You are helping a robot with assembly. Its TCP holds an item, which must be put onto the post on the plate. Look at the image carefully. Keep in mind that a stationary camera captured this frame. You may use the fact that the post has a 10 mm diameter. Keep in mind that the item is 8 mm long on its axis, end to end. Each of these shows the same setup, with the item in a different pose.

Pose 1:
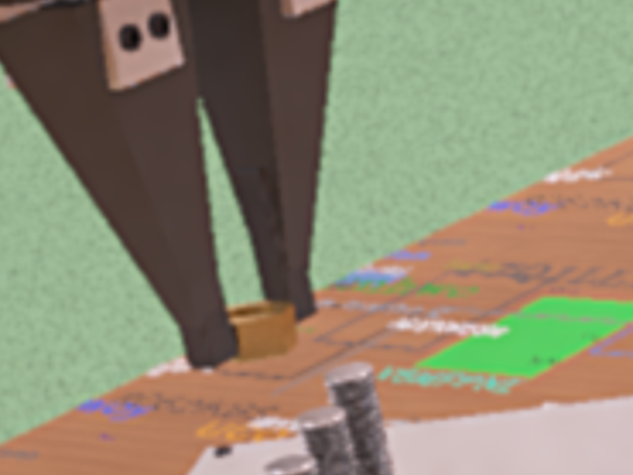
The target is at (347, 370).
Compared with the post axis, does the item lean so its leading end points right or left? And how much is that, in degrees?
4° left
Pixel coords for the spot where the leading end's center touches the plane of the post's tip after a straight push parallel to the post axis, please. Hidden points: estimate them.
(255, 356)

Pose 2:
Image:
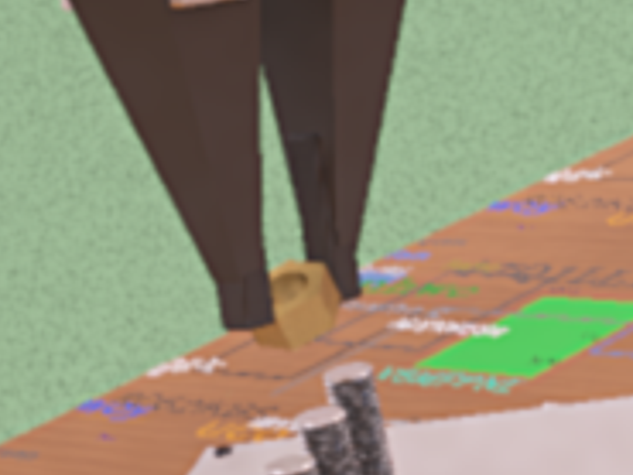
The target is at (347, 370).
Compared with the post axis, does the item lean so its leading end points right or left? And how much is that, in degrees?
12° right
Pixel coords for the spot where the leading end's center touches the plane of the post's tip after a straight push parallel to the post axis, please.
(315, 387)

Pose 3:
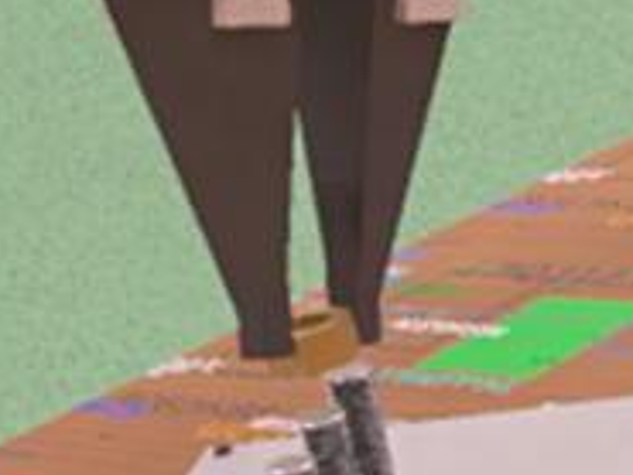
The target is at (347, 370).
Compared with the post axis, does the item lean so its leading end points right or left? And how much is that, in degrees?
2° right
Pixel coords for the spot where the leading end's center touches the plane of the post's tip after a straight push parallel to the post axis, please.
(321, 385)

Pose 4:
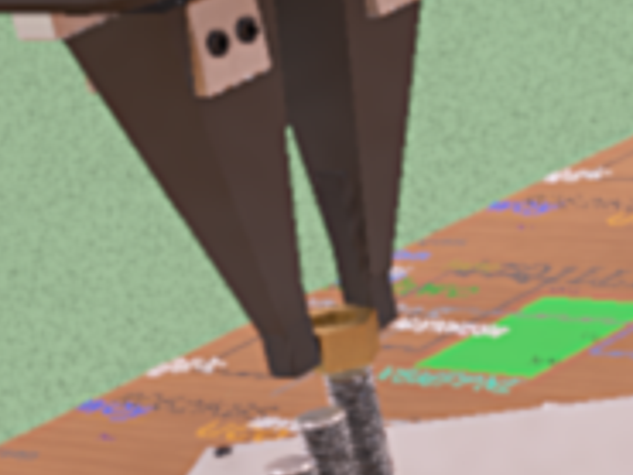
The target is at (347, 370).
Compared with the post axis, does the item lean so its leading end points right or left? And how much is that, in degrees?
4° left
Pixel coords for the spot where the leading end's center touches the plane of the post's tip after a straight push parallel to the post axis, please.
(339, 370)

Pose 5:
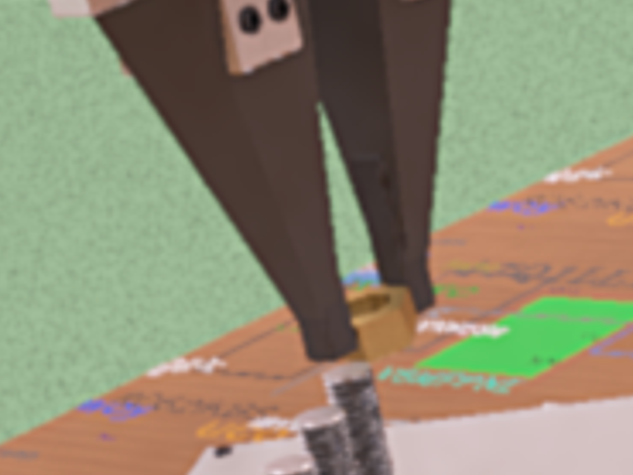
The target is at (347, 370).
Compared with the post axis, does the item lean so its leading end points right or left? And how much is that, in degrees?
5° right
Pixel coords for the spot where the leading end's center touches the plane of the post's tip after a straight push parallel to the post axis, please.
(380, 357)
